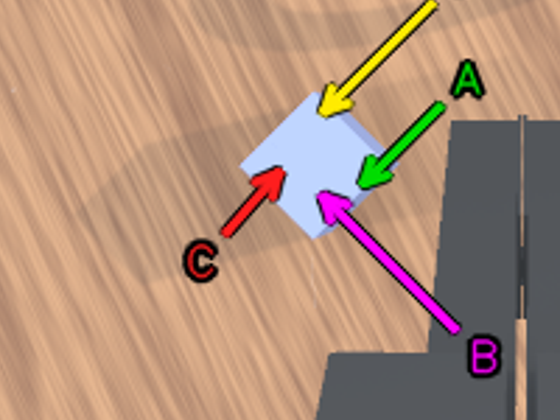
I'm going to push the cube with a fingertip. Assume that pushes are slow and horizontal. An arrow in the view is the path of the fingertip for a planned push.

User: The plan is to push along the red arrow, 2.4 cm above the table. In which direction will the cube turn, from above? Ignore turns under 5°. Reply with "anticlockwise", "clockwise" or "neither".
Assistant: clockwise
